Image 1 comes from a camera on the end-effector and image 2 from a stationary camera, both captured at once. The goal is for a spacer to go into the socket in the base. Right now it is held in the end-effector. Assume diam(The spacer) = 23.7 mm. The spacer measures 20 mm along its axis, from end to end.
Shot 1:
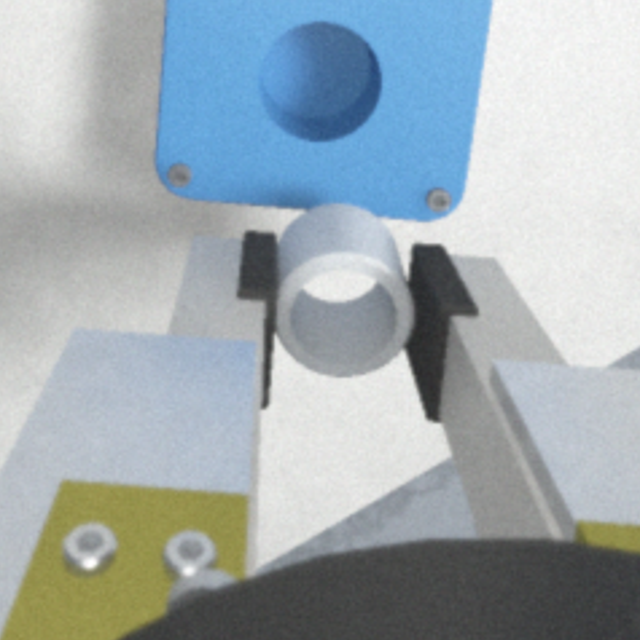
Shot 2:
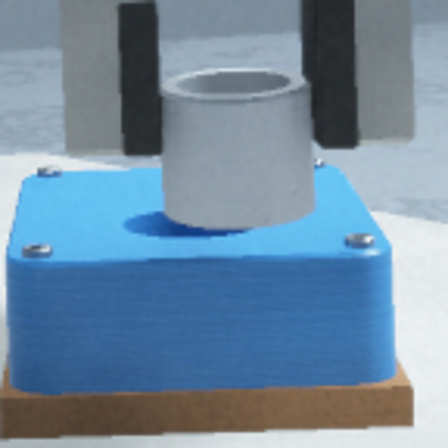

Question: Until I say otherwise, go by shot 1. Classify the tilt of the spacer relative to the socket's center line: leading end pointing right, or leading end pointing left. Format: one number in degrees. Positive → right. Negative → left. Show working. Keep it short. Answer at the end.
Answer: Leading end at (336, 260)
10 mm back along its center line: (339, 287)
If it were straight, that would be at (341, 284)
The difference has a component of 2.0 px left
At about 5.56 px/mm, that's 2.0 / 5.56 = 0.4 mm
Its back end leans asin(0.4 / 10) = 2° that way, so its leading end points right
Final answer: 2
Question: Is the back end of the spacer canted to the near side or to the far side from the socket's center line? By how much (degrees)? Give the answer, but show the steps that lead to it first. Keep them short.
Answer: Leading end at (336, 260)
10 mm back along its center line: (339, 287)
If it were straight, that would be at (341, 284)
The difference has a component of 3.3 px to the far side
At about 5.18 px/mm, that's 3.3 / 5.18 = 0.6 mm
Its back end leans asin(0.6 / 10) = 3° that way, so its leading end points to the near side
Final answer: far side, 3°
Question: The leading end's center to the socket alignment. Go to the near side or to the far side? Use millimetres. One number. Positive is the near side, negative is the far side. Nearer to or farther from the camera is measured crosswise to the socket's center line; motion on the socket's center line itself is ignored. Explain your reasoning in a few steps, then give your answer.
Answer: Shot 1: leading end at (336, 260), socket at (320, 82)
Shot 2: leading end at (239, 207), socket at (192, 223)
Let g be the gap along the axis, d the offset away from shot 1's camera, and s the offset to the right in shot 1
s ≈ -4.3 mm
In shot 1 it looks 33.9 mm out along the axis: 0.2 g + 0.98 d + 0.07 s = 33.9
In shot 2 it looks 2.2 mm out along the axis: 0.98 g - 0.19 d + 0.07 s = 2.2
Solving: g = 9.0 mm, d = 33.1 mm
Final answer: 33.1
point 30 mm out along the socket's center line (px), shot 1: (331, 119)
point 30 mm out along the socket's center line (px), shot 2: (185, 50)
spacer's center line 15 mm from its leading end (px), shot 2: (234, 113)
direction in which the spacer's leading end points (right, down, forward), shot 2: [0.05, 0.99, 0.09]
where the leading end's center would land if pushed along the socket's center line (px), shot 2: (241, 265)
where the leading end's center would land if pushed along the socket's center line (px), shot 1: (333, 241)
